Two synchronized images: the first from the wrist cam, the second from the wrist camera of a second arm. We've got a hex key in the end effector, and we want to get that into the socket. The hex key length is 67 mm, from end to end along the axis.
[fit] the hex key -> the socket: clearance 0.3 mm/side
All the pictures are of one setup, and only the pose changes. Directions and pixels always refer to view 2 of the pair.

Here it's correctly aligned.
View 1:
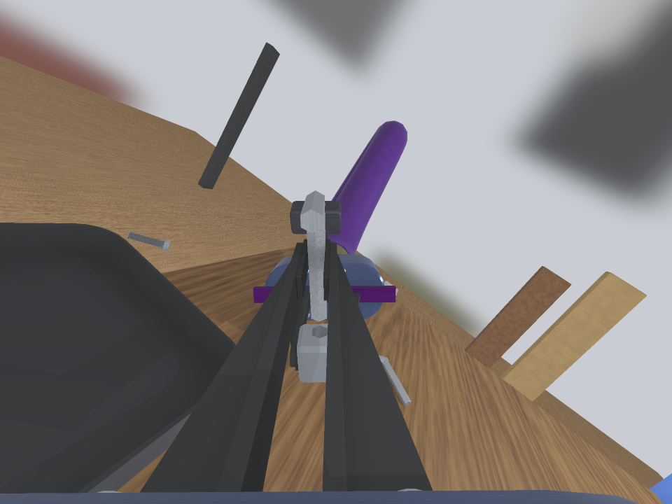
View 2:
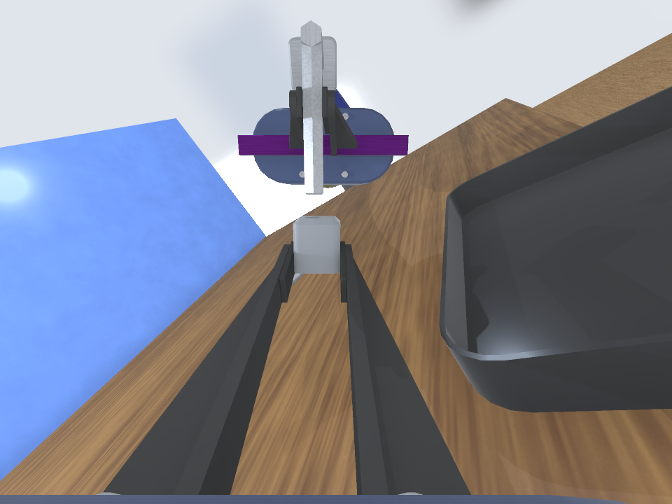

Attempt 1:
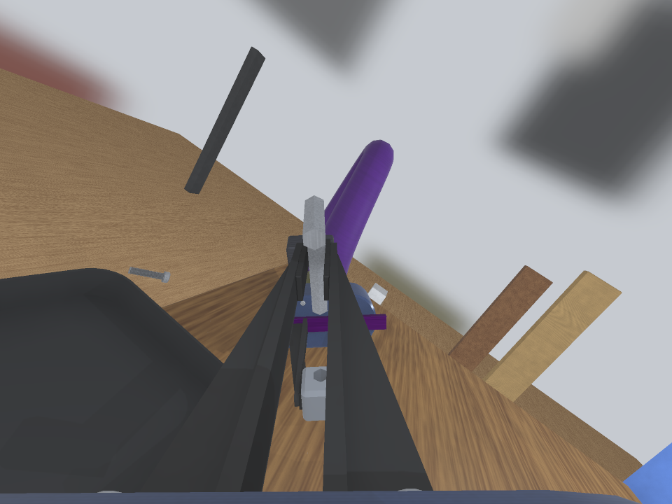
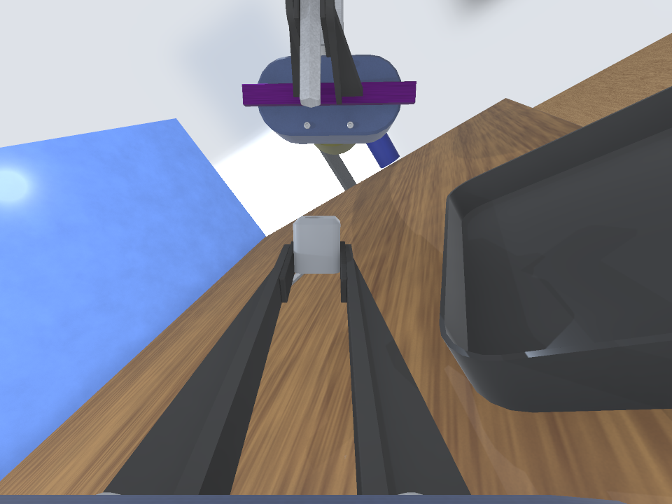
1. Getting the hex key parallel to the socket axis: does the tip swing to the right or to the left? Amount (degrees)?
1° right
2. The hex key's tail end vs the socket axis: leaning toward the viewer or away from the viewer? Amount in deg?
11° away

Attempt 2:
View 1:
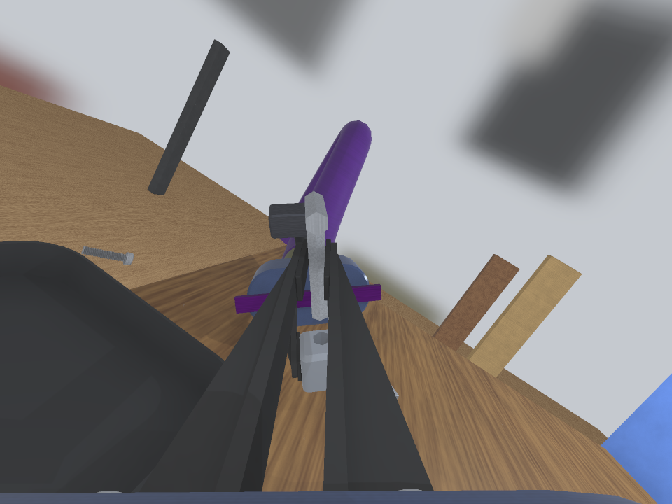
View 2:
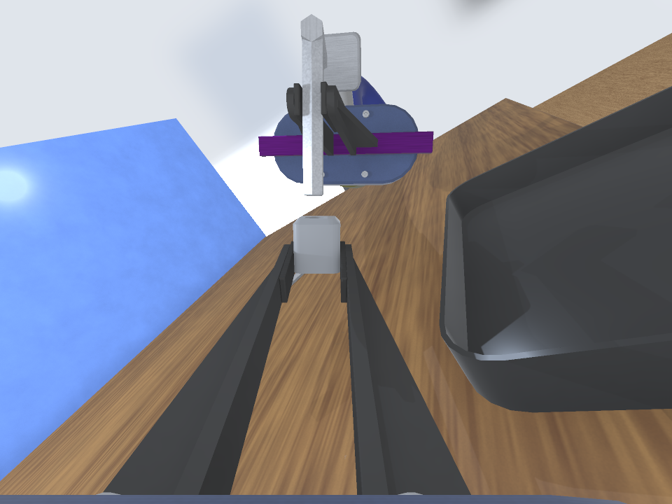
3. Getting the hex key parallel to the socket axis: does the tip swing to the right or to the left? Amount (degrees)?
1° right
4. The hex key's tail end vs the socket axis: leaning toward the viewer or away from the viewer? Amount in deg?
1° away

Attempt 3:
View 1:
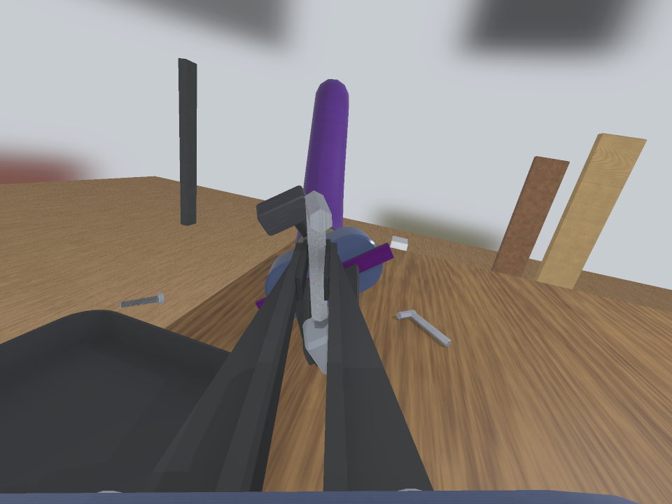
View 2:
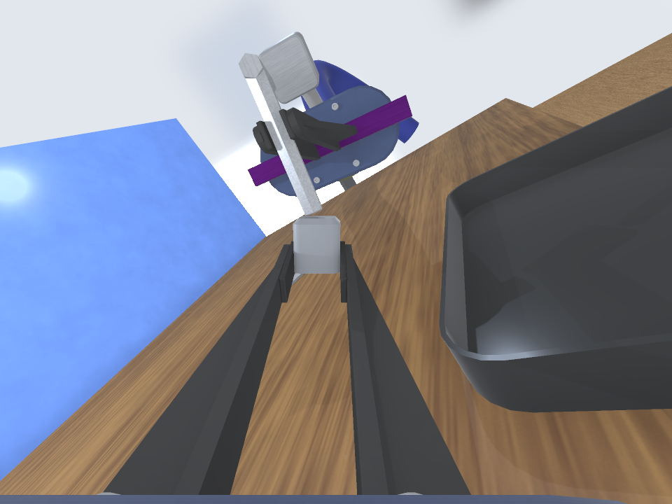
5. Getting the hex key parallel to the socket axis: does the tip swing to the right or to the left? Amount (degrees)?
22° left
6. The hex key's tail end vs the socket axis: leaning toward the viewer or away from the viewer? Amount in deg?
1° toward

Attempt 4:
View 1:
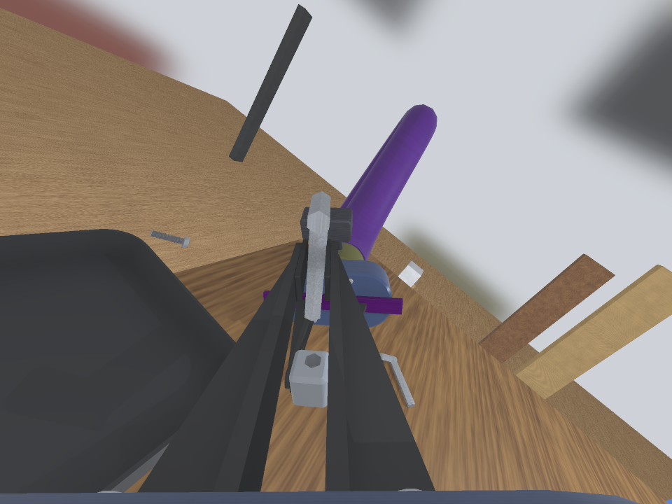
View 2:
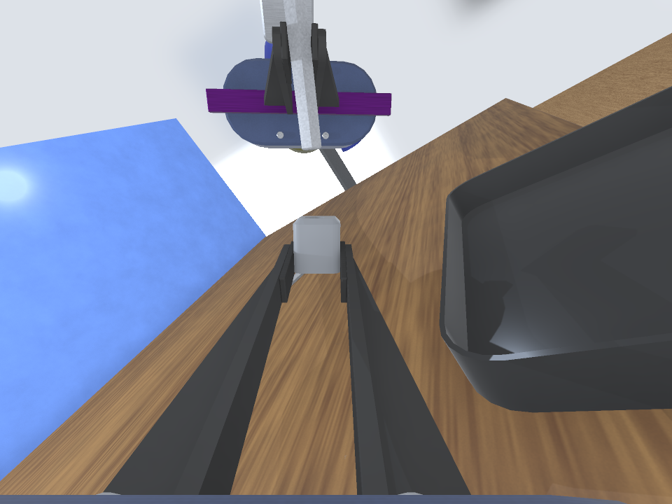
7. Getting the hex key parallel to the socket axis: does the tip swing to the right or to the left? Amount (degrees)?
6° left
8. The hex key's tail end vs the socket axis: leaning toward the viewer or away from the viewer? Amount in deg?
5° toward

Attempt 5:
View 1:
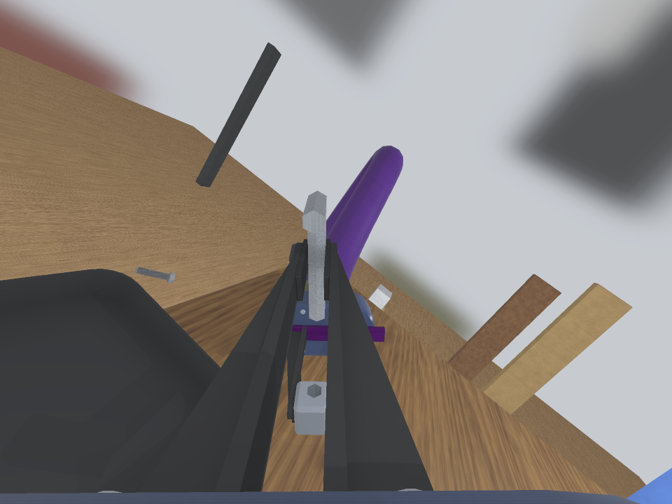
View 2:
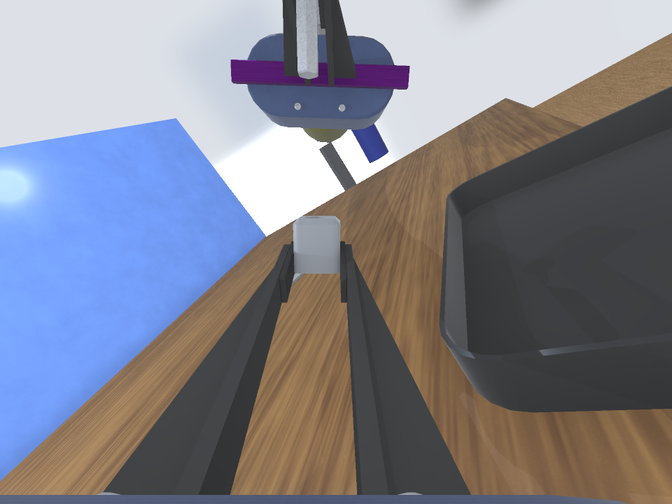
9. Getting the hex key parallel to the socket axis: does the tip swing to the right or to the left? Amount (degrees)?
0°
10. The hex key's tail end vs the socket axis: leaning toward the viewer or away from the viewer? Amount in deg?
0°
